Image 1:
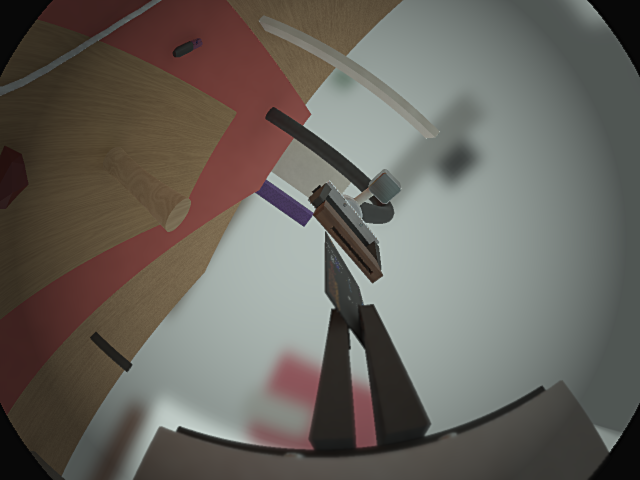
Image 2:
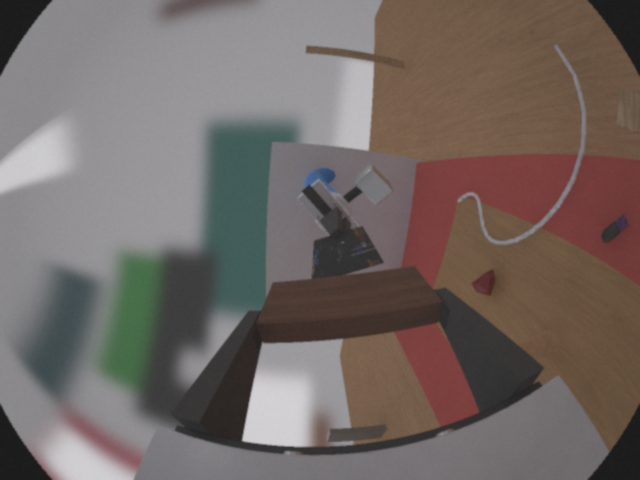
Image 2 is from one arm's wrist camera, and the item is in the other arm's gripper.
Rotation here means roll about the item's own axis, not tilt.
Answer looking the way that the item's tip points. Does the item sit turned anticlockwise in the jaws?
Yes
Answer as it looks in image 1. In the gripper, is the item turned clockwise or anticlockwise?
Anticlockwise
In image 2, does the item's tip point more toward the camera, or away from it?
Toward
